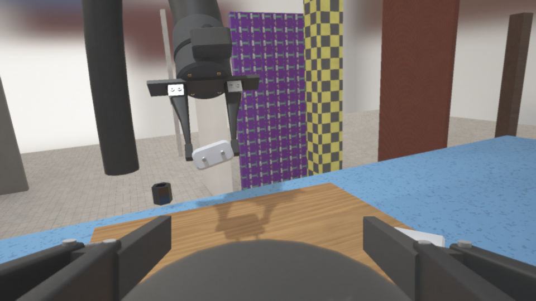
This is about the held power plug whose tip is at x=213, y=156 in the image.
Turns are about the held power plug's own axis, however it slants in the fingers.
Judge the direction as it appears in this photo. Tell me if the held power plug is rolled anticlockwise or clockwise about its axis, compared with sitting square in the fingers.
Anticlockwise
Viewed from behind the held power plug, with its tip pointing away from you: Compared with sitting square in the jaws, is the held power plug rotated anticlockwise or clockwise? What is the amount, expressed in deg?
Clockwise, 14°
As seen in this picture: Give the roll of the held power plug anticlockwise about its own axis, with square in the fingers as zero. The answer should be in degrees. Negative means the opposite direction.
+14
